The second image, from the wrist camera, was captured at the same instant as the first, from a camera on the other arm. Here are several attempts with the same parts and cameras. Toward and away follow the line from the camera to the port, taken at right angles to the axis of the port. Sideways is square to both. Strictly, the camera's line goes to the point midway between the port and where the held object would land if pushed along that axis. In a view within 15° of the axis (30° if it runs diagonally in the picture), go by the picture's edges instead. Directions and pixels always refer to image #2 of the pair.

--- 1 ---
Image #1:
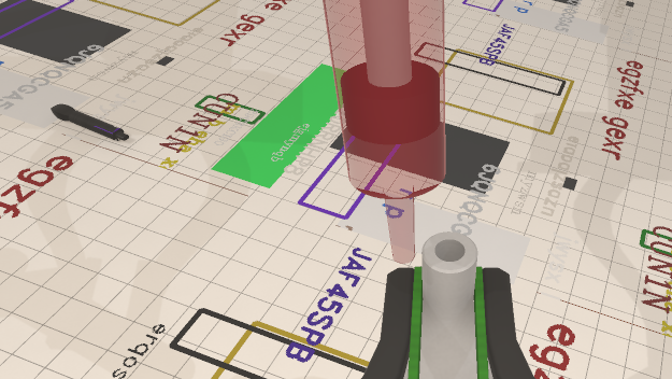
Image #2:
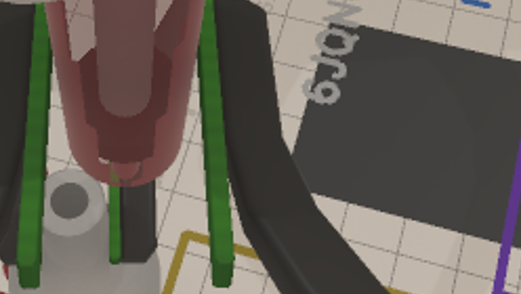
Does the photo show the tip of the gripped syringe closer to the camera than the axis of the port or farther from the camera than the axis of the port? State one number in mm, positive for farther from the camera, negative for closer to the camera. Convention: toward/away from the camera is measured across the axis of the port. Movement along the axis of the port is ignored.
+3
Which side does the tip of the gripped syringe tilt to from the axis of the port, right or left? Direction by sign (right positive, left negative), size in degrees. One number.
-1
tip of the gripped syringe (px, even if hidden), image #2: [125, 166]
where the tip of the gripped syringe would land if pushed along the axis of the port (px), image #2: [125, 173]
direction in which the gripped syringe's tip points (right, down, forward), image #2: [-0.01, 0.37, 0.93]

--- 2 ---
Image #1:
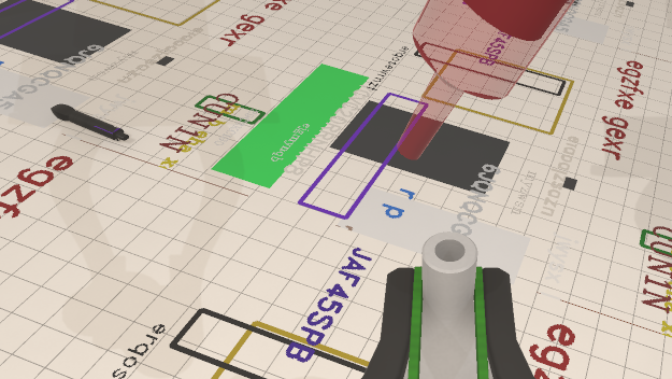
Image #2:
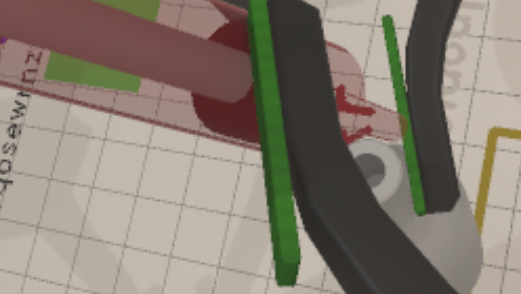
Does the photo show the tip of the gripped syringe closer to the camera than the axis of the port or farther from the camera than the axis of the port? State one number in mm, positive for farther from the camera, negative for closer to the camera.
-3
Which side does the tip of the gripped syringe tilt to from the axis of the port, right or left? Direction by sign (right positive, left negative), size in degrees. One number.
+25
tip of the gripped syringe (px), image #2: [395, 127]
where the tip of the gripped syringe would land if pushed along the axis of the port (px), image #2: [413, 167]
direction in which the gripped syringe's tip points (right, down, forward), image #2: [0.72, 0.23, 0.65]

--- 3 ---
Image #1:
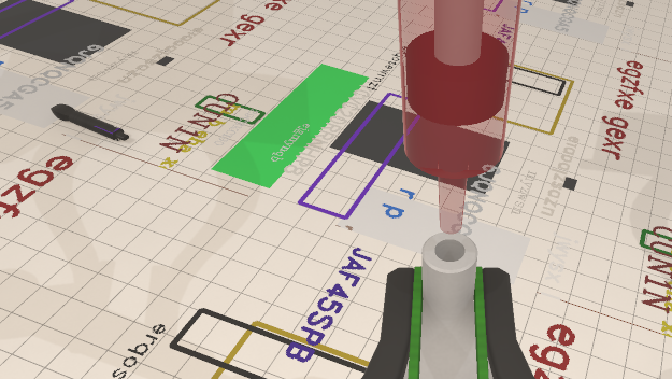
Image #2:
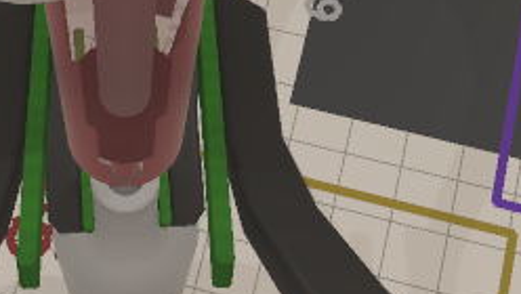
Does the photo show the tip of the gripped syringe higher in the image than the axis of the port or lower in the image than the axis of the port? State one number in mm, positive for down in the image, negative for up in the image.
0
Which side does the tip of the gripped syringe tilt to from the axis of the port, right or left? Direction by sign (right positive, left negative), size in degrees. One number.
0
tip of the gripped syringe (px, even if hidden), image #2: [125, 166]
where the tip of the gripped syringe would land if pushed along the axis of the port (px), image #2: [125, 177]
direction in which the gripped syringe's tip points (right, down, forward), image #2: [-0.01, 0.37, 0.93]

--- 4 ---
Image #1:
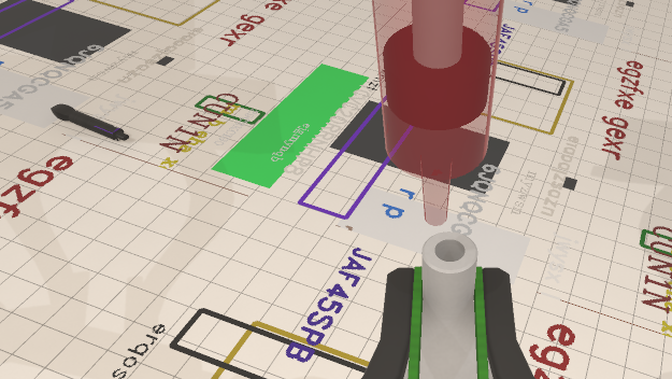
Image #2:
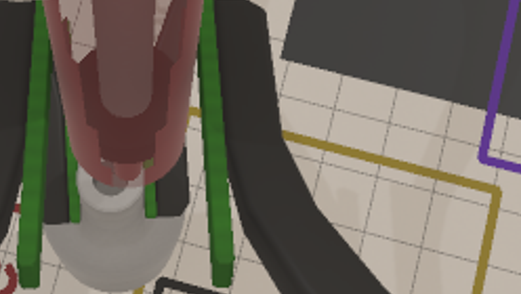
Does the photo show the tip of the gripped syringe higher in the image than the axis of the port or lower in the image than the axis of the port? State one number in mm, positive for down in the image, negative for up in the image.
0
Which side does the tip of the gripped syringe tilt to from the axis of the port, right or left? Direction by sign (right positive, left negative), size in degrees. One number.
+1
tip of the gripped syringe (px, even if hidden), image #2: [128, 167]
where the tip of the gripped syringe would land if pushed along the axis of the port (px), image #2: [128, 177]
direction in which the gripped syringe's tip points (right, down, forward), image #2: [0.00, 0.37, 0.93]

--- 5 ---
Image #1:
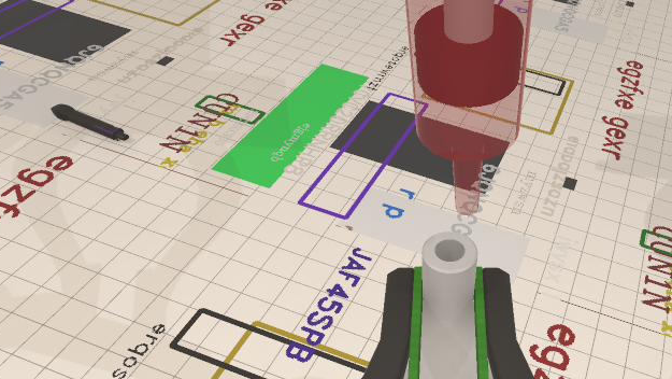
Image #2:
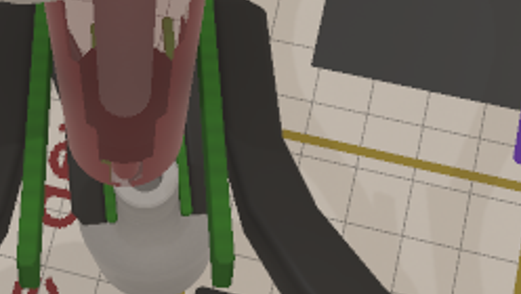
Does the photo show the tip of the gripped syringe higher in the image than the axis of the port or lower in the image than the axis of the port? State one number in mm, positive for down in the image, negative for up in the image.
+1
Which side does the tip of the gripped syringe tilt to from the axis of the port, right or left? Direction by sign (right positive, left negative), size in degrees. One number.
-2
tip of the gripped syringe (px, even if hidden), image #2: [125, 166]
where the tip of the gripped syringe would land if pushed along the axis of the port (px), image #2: [128, 179]
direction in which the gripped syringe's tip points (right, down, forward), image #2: [-0.01, 0.37, 0.93]

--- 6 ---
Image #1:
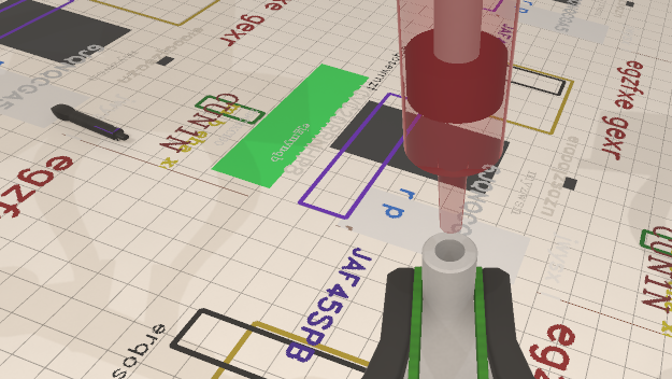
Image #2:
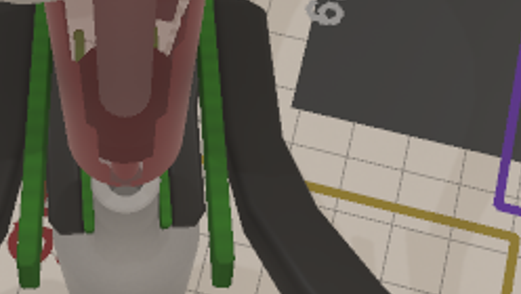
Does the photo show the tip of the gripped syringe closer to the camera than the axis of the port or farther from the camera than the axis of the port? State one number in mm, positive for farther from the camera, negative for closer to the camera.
0
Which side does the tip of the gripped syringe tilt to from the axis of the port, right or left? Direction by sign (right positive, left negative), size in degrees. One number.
0
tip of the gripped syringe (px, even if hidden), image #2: [125, 166]
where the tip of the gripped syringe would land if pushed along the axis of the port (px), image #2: [125, 178]
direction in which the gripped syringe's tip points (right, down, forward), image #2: [-0.01, 0.37, 0.93]
